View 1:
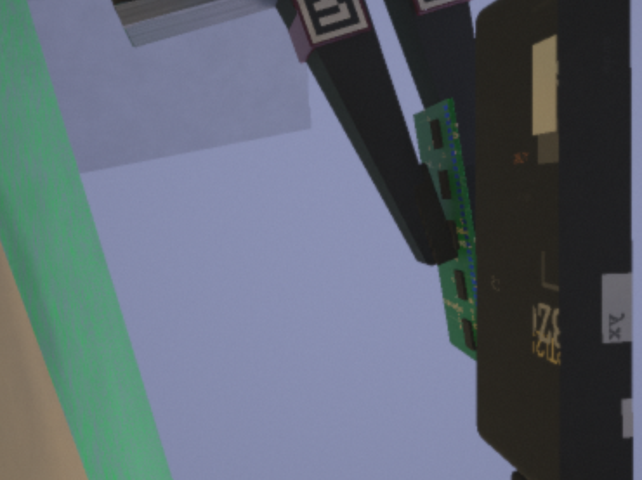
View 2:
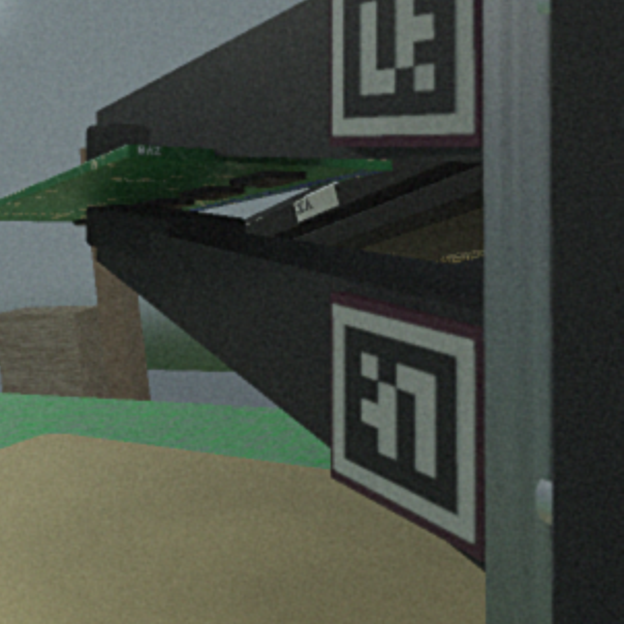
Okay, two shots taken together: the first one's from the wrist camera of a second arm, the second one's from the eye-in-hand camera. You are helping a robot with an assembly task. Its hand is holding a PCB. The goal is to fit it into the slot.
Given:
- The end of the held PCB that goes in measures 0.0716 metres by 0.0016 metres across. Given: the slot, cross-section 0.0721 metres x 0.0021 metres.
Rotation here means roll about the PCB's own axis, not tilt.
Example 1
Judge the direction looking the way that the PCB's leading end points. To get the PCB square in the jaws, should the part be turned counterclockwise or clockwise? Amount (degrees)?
clockwise, 11°
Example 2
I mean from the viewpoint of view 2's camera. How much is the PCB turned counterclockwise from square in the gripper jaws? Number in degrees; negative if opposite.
11
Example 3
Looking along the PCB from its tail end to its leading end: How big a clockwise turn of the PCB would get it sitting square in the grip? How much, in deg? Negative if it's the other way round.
11
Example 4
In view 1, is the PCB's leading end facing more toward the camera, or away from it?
toward
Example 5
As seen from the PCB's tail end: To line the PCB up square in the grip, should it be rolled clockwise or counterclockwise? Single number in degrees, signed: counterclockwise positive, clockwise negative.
-11
